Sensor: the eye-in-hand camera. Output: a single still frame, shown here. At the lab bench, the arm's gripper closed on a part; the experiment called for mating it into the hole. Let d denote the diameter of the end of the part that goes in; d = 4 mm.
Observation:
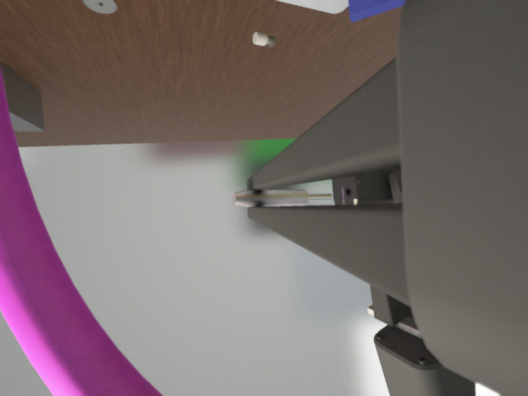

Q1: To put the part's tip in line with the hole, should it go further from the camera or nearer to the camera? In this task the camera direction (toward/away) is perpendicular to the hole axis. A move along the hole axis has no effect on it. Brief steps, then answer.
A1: Leading end at [330, 196], hole at [348, 191]
Gap along the axis ≈ 15.0 mm
Pushed straight in, it lands at [351, 195]
Its miss has a component of 3.0 px nearer to the camera
Scale that way ≈ 1.13 px/mm
Offset = 3.0 / 1.13 = 2.7 mm
So: further

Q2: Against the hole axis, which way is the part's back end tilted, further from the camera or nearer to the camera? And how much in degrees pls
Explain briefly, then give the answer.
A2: If it were straight, the part would be seen about 54° from end-on
It's seen about 53° from end-on
Its back end leans 54 - 53 = 1° nearer to the camera, so its leading end points further from the camera
So: 1° nearer

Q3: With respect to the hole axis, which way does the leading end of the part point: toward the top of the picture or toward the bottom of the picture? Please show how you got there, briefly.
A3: Leading end at [330, 196]
50 mm back along its center line: [249, 198]
If it were straight, that would be at [249, 204]
The difference has a component of 5.8 px toward the top of the picture
At about 1.99 px/mm, that's 5.8 / 1.99 = 2.9 mm
Its back end leans asin(2.9 / 50) = 3° that way, so its leading end points toward the bottom of the picture
So: down
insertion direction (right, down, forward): [0.92, -0.07, 0.39]
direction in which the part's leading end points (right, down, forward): [0.92, -0.01, 0.40]
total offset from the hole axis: 3.4 mm
